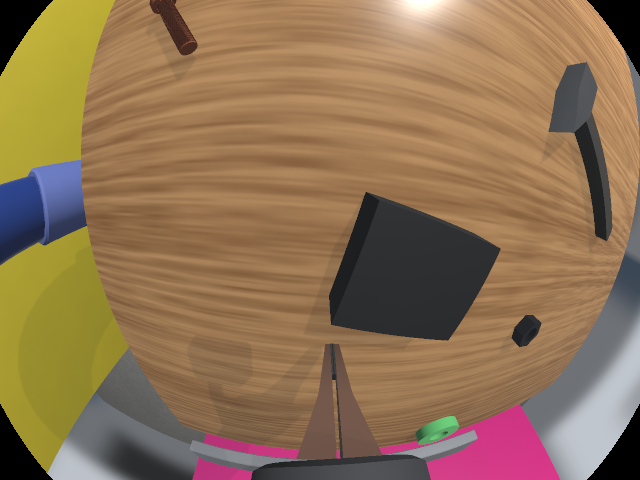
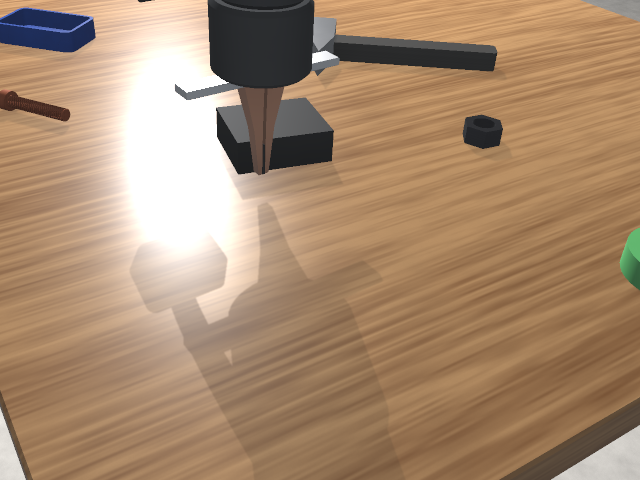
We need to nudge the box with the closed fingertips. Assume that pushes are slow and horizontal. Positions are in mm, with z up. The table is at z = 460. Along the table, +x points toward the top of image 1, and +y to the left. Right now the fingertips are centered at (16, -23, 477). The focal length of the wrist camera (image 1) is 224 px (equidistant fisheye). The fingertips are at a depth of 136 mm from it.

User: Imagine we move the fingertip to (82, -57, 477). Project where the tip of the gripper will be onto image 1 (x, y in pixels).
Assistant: (398, 255)

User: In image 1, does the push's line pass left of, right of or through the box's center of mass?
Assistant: Left of it

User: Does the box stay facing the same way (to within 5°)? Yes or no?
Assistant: No

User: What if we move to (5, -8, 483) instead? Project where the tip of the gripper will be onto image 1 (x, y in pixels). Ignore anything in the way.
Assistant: (309, 364)

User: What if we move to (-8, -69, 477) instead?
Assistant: (391, 363)

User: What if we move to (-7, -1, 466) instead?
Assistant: (300, 357)

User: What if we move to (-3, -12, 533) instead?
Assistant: (313, 436)

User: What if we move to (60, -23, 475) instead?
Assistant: (333, 290)

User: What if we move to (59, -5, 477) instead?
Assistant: (301, 293)
